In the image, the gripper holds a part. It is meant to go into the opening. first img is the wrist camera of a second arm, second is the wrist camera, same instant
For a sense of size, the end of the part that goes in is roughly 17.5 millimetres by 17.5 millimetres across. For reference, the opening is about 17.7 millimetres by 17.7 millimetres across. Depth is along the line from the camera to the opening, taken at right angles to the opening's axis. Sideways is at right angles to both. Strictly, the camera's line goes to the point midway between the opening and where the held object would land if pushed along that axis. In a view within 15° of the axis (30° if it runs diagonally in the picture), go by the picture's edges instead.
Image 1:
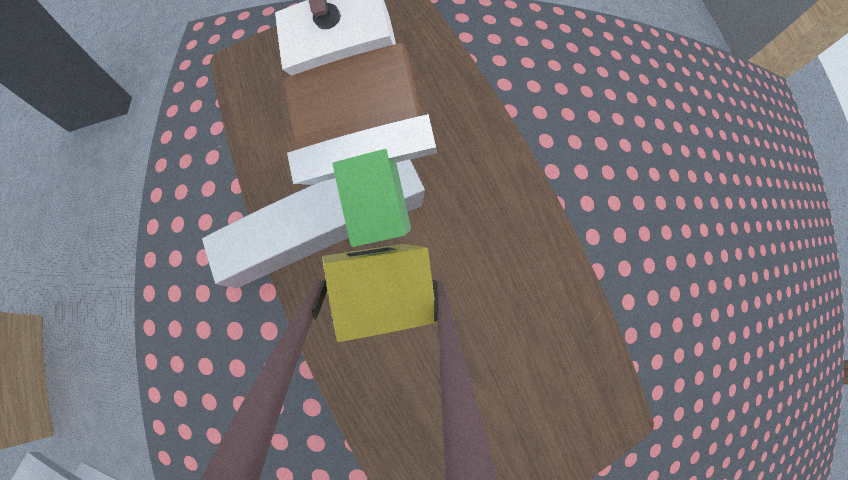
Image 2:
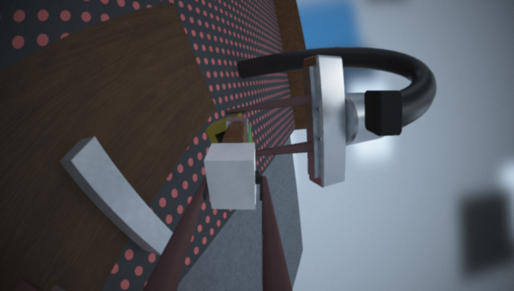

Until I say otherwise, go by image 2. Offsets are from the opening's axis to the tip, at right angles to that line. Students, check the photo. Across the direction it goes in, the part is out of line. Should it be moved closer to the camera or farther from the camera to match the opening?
Farther
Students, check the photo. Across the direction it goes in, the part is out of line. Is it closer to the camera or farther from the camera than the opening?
Closer
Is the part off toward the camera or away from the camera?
toward the camera
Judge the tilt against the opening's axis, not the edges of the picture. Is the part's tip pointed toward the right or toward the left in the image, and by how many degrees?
Toward the left, 4.9°
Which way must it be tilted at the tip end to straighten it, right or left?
right
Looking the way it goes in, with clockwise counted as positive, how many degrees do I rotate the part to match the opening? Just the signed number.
-21.5
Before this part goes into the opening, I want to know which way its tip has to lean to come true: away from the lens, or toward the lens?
Away from the lens
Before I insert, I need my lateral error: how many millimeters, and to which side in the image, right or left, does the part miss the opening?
9.5 mm, right
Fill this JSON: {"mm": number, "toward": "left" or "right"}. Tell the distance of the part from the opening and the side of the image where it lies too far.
{"mm": 9.5, "toward": "right"}
